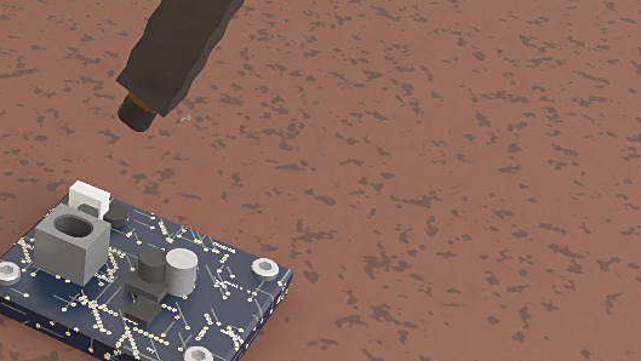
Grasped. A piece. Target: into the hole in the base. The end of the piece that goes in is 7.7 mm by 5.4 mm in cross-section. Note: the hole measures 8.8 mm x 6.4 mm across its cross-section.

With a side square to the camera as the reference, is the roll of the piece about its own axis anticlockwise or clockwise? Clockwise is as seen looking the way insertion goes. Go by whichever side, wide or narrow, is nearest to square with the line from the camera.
Clockwise
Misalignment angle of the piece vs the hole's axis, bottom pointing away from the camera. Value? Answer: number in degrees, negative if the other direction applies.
10
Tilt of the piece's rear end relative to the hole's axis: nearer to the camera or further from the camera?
Nearer
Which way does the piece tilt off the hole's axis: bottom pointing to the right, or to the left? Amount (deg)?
Left, 18°
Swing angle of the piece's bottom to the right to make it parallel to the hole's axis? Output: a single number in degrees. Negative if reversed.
18
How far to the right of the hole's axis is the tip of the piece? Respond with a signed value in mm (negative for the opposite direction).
11.2
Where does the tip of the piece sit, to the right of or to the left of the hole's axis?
Right
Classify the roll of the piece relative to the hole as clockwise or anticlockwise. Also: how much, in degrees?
Clockwise, 1°
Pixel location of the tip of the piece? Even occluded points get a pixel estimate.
(132, 120)
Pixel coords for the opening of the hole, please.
(73, 225)
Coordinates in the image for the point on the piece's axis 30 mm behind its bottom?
(190, 20)
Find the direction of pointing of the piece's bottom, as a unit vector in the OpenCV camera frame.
[-0.38, 0.63, 0.68]
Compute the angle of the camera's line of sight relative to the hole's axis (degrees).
51°
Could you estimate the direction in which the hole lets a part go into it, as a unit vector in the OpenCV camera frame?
[-0.08, 0.81, 0.58]
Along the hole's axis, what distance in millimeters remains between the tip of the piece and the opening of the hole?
31.0 mm
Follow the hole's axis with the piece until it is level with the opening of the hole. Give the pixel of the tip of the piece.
(121, 232)
